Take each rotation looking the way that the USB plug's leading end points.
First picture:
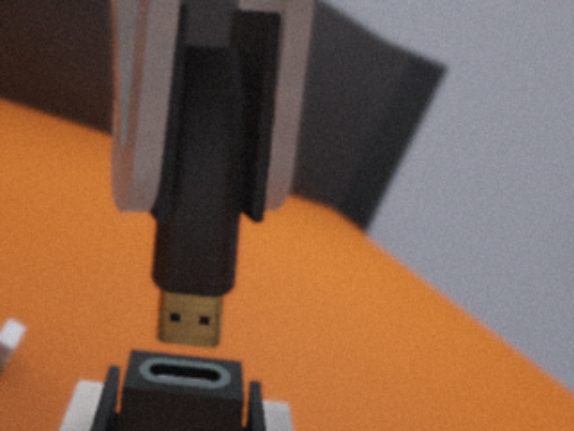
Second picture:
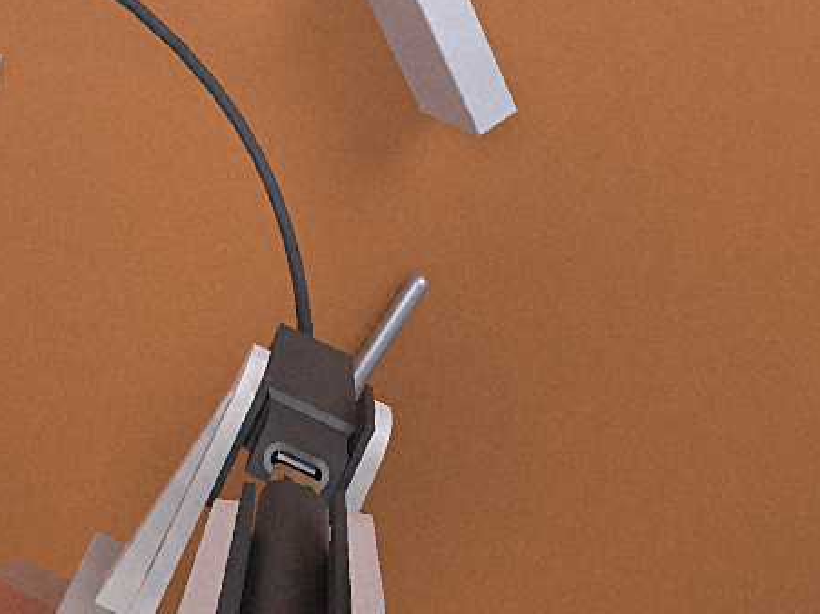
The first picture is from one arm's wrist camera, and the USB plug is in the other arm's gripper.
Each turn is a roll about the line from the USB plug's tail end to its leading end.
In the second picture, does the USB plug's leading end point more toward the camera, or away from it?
Away
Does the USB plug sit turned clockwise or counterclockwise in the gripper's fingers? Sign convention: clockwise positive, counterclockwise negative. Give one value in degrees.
20
